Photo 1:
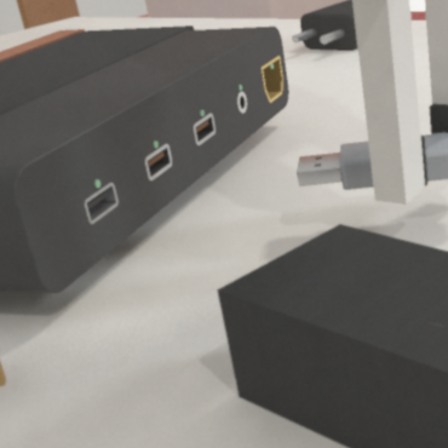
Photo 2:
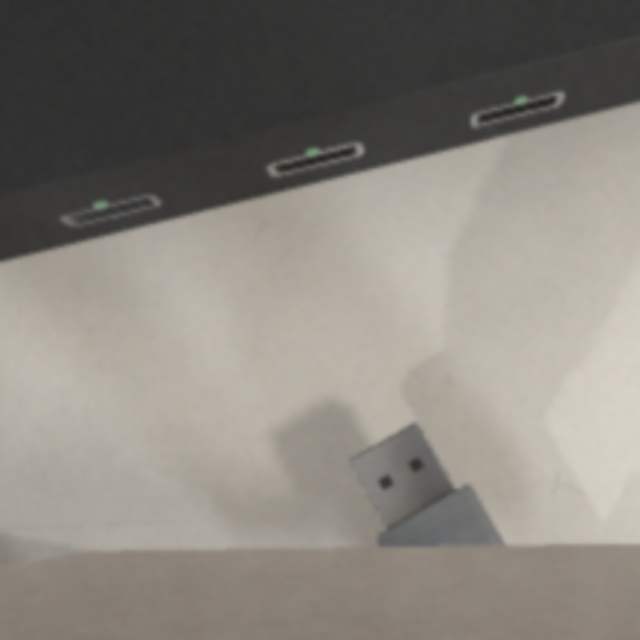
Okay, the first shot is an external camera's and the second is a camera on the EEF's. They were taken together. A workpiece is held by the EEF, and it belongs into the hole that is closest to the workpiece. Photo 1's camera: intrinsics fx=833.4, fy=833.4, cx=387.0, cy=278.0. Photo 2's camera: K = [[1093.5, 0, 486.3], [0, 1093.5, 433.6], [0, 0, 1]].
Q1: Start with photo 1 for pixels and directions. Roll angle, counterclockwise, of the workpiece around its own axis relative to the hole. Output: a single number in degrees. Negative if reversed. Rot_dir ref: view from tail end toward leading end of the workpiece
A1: 3
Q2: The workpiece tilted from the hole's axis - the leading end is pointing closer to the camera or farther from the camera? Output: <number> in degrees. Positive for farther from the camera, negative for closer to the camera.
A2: -14
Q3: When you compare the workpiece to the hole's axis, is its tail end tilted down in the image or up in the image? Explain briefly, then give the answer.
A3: Leading end at [299, 171]
30 mm back along its center line: [406, 159]
If it were straight, that would be at [403, 171]
The difference has a component of 11.3 px up in the image
At about 3.68 px/mm, that's 11.3 / 3.68 = 3.1 mm
Its tail end leans asin(3.1 / 30) = 6° that way, so its leading end points down in the image
Answer: Up
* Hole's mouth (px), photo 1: [159, 161]
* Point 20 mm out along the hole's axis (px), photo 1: [221, 161]
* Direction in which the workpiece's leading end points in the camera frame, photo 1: [-0.99, 0.10, 0.03]
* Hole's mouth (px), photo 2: [316, 159]
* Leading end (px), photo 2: [383, 440]
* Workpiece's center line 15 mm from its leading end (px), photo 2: [432, 526]
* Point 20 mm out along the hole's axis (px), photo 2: [349, 288]
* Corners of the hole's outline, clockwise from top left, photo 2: [273, 165], [354, 145], [357, 154], [278, 174]
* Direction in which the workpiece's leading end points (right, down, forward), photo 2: [-0.50, -0.87, 0.01]
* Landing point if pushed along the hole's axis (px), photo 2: [311, 165]
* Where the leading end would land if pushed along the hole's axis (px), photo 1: [159, 171]
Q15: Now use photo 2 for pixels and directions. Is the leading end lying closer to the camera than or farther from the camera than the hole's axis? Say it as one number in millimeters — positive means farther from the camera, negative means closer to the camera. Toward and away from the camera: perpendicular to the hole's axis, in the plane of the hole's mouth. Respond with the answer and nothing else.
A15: 2.7
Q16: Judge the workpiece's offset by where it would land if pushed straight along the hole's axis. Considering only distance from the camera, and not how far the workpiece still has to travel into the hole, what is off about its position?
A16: It is too far from the camera
